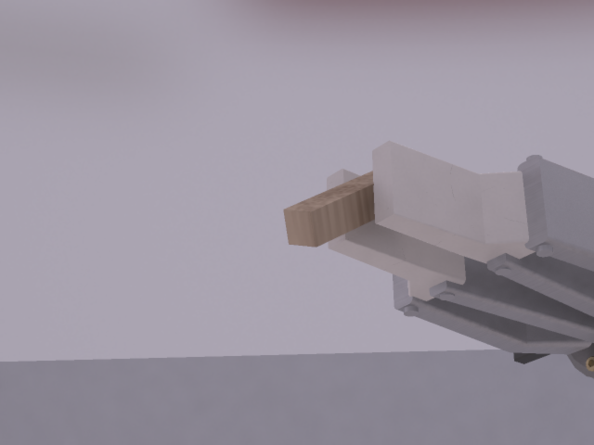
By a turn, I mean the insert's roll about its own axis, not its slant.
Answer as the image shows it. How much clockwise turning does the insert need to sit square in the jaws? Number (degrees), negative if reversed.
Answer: -25.8
